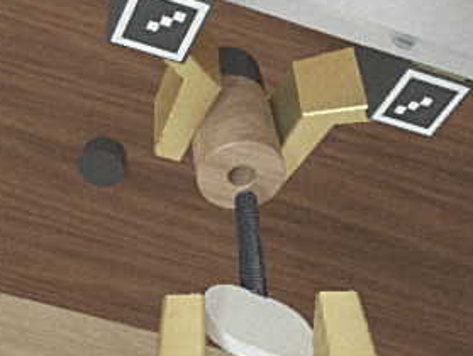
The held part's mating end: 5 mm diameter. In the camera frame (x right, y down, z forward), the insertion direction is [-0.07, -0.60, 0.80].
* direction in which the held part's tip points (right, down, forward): [0.03, -0.43, 0.90]
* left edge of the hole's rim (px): (228, 179)
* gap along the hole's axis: 7 mm
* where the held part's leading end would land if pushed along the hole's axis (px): (241, 177)
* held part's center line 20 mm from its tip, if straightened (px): (259, 268)
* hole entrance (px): (241, 177)
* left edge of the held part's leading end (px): (234, 201)
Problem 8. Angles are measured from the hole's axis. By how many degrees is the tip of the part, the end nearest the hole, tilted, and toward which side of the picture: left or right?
3° to the right
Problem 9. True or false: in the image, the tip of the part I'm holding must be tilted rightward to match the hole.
False
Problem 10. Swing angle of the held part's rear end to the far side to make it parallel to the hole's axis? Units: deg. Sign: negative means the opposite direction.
12
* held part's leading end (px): (245, 199)
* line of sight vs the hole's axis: 42°
